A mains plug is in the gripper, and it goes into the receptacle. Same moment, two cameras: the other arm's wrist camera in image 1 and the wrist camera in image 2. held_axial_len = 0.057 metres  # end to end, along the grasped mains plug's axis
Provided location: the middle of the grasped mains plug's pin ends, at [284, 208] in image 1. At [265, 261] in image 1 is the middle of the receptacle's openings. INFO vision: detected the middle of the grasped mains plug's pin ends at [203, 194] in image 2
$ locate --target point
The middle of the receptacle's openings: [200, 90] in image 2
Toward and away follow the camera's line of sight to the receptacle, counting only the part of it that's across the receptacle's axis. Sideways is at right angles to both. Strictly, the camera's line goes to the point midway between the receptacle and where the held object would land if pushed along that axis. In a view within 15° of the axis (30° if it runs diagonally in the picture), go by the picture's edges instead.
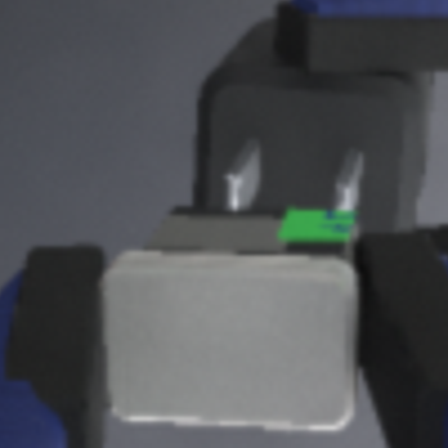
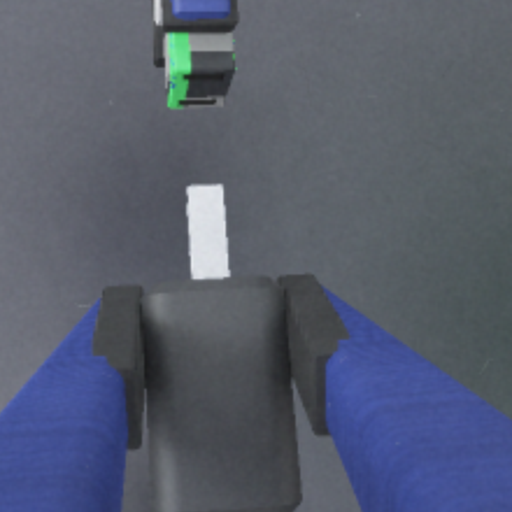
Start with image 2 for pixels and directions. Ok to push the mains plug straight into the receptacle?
No. Turn the mains plug 4.5° clockwise, as seen from its rear end. Move the mains plug 0.6 mm right and 0.8 mm toward the camera. Then slide it straight in.
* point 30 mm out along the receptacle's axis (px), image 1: [302, 181]
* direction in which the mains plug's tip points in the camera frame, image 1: [-0.17, 0.21, -0.96]
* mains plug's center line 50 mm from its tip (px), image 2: [222, 472]
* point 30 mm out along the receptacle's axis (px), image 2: [210, 242]
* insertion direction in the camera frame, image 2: [-0.07, -0.97, 0.24]
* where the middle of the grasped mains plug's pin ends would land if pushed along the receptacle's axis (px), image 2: [197, 92]
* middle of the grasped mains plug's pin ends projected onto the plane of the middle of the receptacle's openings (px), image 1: [257, 266]
